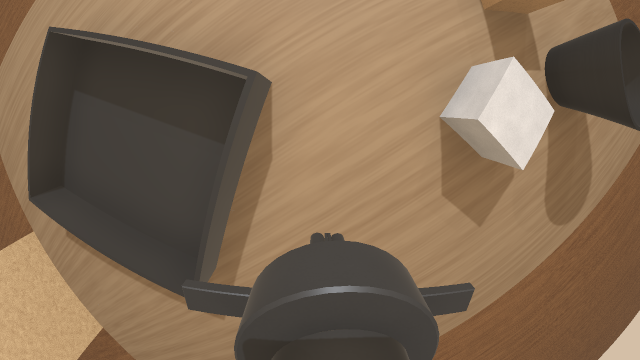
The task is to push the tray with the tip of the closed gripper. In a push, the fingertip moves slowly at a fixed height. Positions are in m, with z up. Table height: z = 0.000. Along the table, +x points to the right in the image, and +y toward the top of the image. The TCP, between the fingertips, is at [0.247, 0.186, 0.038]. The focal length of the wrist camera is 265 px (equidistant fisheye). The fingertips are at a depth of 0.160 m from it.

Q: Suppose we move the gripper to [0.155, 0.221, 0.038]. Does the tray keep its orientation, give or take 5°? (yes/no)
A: yes

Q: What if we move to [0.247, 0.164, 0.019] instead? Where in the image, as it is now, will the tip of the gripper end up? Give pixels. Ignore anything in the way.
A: [325, 255]

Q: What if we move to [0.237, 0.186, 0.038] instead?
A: [310, 240]

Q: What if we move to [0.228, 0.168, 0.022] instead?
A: [299, 253]
